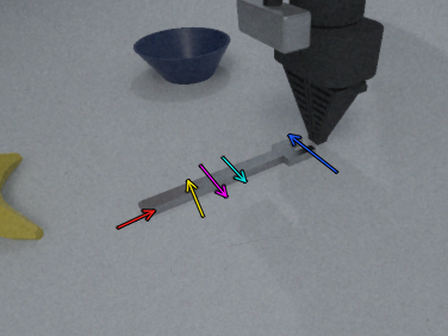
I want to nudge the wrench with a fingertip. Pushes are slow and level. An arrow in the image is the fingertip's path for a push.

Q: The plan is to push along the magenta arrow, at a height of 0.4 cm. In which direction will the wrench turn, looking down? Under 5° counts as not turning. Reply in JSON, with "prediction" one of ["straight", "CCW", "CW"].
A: {"prediction": "CCW"}
